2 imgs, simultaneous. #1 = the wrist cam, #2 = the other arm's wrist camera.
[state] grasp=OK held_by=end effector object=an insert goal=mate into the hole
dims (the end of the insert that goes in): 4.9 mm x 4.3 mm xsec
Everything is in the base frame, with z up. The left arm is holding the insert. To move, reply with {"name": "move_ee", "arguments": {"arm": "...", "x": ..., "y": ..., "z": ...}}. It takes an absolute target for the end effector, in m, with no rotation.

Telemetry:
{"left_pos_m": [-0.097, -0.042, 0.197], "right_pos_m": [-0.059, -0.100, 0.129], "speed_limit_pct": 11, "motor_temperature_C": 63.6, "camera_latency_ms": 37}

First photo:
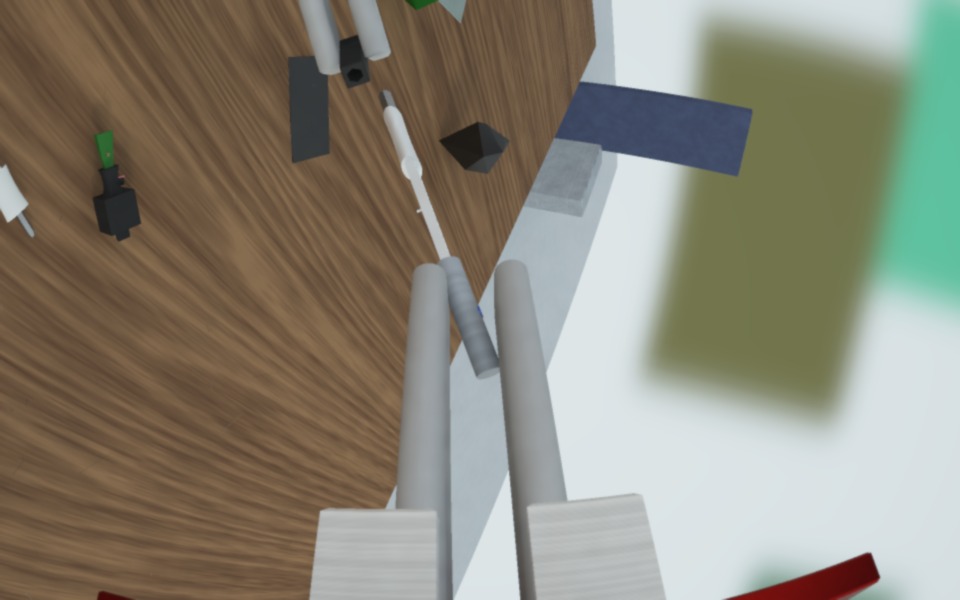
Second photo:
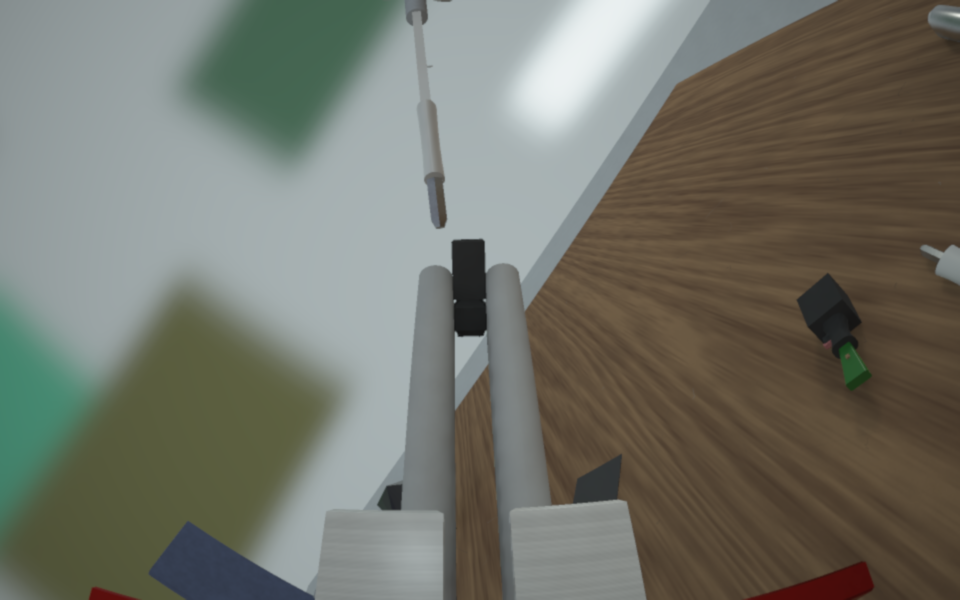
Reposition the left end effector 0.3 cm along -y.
{"name": "move_ee", "arguments": {"arm": "left", "x": -0.097, "y": -0.045, "z": 0.197}}
